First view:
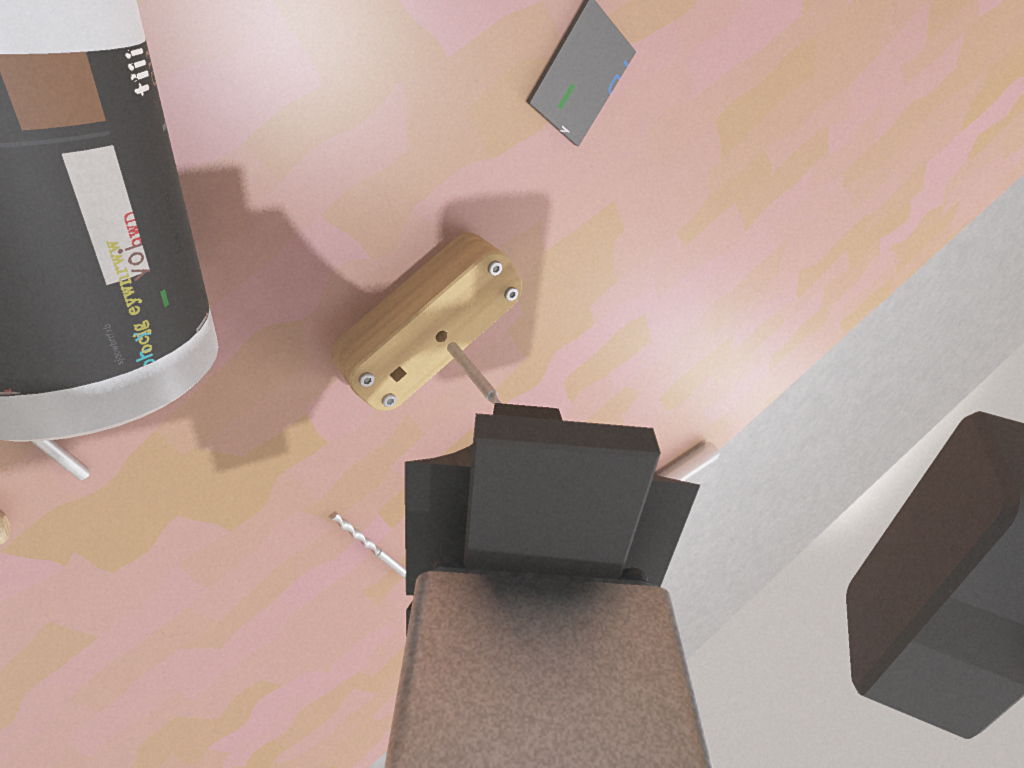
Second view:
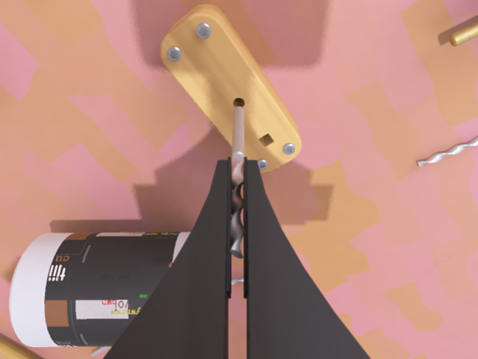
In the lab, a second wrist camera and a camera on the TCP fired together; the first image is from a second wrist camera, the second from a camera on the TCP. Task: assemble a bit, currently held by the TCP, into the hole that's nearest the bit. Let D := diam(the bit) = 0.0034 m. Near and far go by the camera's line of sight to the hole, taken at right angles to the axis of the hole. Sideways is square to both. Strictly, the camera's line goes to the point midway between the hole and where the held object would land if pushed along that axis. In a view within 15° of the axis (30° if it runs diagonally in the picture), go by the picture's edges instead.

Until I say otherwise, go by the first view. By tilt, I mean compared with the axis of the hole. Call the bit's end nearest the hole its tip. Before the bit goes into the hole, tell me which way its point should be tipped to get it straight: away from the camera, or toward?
Toward

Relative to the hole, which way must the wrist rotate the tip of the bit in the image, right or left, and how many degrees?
Left, 3 degrees
